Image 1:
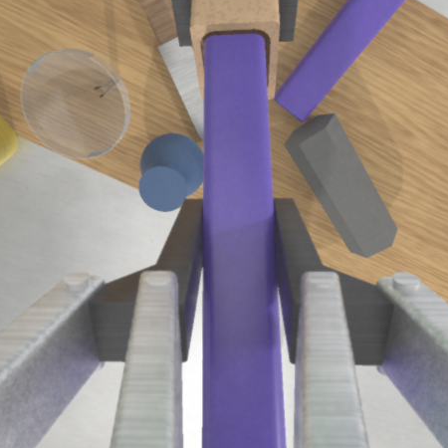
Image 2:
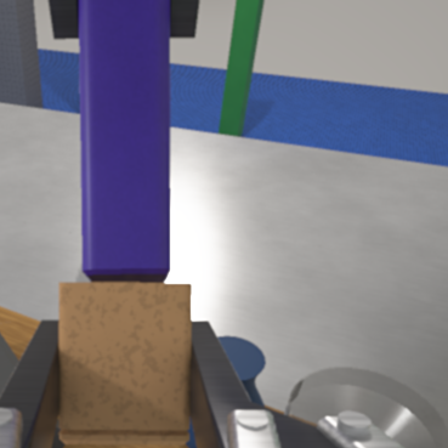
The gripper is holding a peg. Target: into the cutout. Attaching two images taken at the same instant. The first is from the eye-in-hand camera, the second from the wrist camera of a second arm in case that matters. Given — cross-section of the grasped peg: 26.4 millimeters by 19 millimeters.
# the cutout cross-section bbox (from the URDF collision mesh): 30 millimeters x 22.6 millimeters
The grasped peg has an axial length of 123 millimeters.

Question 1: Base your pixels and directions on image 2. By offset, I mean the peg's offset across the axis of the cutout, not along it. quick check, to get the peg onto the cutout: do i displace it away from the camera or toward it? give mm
away from the camera, 2.8 mm
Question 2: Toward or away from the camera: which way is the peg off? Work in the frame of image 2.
Toward the camera
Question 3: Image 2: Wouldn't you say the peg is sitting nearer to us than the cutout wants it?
Yes
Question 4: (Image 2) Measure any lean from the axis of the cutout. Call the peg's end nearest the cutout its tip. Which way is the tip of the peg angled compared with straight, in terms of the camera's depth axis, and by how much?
Toward the camera, 2°
